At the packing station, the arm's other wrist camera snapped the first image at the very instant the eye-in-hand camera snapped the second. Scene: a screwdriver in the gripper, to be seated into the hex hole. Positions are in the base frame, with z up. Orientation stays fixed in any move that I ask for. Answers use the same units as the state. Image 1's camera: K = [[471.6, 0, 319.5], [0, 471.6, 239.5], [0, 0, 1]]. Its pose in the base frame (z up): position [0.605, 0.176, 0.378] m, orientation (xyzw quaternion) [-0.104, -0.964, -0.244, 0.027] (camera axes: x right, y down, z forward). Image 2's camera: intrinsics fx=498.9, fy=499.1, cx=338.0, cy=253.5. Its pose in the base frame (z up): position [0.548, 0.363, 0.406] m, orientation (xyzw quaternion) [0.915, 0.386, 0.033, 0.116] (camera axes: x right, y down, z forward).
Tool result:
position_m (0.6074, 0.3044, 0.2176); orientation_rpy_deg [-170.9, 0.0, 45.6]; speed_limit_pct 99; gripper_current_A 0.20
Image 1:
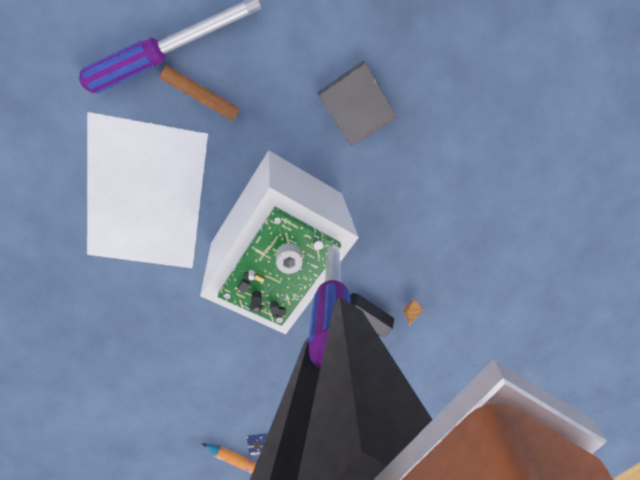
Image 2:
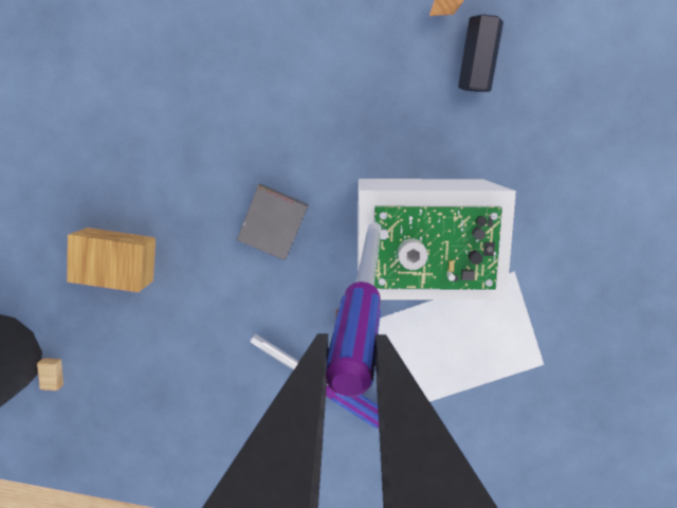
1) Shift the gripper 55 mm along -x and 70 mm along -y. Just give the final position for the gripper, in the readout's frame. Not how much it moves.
(0.5524, 0.2344, 0.2176)
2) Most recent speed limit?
99%
